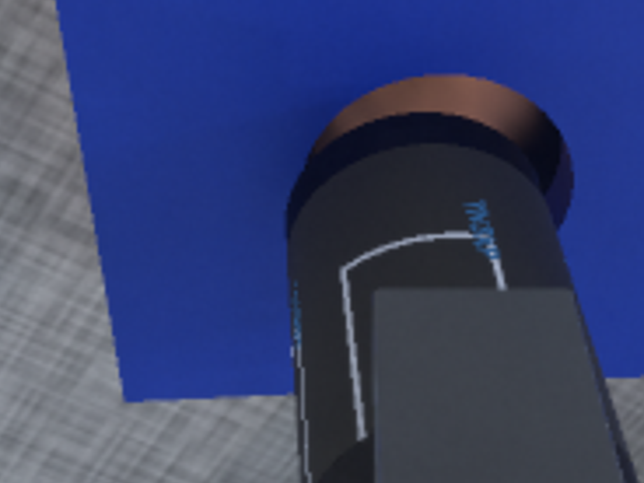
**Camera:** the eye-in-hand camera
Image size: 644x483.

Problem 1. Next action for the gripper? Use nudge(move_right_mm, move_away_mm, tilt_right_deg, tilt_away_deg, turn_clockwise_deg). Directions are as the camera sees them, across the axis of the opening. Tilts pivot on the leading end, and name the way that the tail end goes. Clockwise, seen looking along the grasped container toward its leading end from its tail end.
nudge(2.9, 0.5, -2, -3, 0)
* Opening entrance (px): [437, 191]
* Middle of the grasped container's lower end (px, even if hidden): [412, 205]
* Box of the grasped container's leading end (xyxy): [303, 116, 519, 287]
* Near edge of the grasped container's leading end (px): [399, 118]
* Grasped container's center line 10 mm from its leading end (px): [424, 268]
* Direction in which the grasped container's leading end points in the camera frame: [-0.08, -0.53, 0.84]
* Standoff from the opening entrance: 3 mm
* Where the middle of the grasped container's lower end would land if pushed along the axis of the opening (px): [410, 191]
